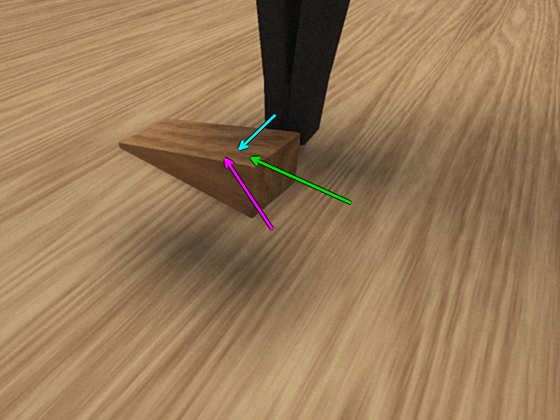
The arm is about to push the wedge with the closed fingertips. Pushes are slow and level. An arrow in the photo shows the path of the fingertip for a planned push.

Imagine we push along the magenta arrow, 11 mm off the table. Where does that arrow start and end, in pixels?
From (271, 228) to (225, 159)

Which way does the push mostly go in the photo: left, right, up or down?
up

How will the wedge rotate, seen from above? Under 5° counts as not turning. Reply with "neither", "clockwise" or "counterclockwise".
neither
